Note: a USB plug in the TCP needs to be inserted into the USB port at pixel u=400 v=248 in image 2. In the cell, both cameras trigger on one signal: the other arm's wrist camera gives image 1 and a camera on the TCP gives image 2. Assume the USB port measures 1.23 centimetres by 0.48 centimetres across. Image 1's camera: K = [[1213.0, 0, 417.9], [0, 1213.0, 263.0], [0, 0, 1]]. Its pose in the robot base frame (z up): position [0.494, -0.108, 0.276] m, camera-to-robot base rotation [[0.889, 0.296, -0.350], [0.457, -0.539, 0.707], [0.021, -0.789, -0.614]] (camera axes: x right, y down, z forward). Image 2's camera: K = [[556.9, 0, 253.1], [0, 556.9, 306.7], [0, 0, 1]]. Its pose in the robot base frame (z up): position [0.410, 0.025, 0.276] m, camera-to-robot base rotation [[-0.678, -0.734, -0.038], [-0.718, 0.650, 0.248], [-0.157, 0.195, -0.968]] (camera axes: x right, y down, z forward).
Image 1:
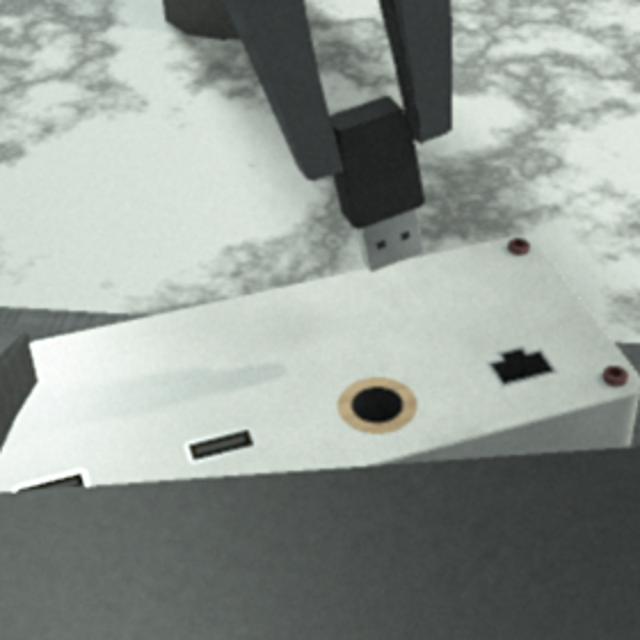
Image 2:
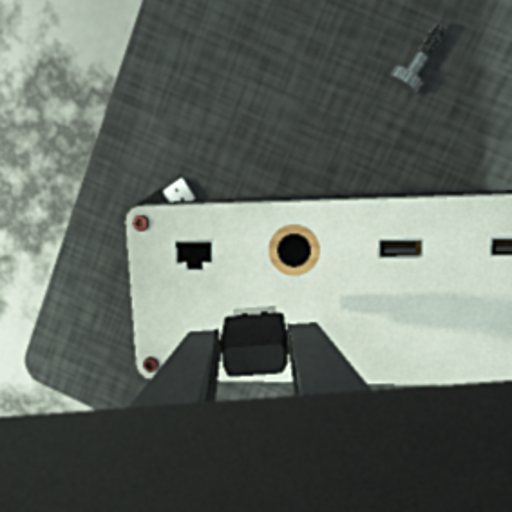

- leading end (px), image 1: (393, 258)
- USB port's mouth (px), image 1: (221, 445)
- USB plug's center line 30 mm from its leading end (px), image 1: (367, 130)
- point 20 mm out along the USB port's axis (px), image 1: (212, 370)
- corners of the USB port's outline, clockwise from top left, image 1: (187, 444), (248, 429), (254, 445), (192, 461)
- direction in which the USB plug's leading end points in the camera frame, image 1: [0.15, 0.81, 0.57]
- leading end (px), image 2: (255, 314)
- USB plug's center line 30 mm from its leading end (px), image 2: (254, 354)
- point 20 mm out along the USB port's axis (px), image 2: (407, 255)
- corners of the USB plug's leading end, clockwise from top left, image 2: (233, 308), (275, 305), (277, 320), (234, 323)
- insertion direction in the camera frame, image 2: [0.16, -0.20, 0.97]
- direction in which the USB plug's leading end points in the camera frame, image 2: [0.01, -0.29, 0.96]
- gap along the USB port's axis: 24.2 mm
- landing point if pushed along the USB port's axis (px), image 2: (266, 299)
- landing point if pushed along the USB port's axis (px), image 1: (392, 346)

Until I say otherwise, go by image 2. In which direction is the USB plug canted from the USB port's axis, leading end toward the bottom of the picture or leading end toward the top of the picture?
up

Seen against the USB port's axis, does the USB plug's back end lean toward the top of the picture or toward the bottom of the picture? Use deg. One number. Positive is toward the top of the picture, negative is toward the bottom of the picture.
-6

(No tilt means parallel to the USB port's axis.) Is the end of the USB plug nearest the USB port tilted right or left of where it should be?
left

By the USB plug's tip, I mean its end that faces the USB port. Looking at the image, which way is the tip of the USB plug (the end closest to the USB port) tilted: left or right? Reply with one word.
left

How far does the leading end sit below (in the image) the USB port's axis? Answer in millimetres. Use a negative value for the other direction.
17.0

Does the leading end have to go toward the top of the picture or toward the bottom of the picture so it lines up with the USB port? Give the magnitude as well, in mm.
up, 17.0 mm

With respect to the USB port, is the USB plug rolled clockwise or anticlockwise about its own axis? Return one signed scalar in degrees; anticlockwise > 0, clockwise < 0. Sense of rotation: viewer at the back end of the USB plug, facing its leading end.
2

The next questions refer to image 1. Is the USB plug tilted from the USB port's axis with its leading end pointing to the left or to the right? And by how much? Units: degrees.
right, 10°

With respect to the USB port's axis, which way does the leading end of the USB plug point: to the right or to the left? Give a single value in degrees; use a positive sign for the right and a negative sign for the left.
10
